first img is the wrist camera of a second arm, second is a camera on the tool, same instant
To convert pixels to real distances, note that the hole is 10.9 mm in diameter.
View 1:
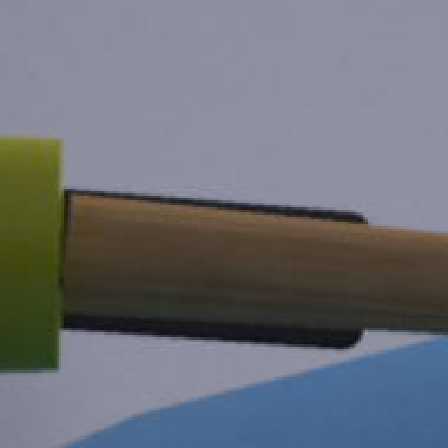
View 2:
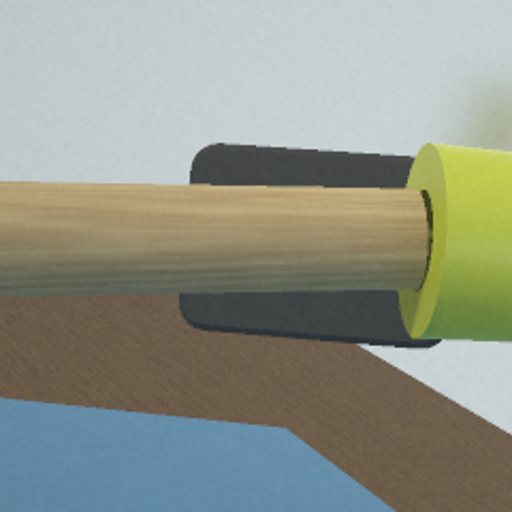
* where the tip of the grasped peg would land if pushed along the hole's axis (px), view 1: (60, 253)
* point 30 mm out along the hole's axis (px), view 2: (113, 217)
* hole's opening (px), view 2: (419, 240)
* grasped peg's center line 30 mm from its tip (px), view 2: (107, 239)
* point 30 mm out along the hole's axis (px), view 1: (380, 258)
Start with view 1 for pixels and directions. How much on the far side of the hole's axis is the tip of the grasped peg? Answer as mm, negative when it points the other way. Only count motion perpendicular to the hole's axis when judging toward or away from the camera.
0
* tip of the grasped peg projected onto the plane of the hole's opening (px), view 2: (419, 239)
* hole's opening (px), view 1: (60, 254)
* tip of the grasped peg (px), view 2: (415, 239)
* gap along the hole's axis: 0 mm
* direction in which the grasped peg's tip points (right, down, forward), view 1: [-0.93, -0.09, -0.35]
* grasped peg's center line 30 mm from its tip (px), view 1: (383, 278)
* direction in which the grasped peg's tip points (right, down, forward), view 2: [0.96, 0.00, 0.28]
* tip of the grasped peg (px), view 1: (66, 253)
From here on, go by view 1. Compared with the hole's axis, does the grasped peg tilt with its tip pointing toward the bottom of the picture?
no
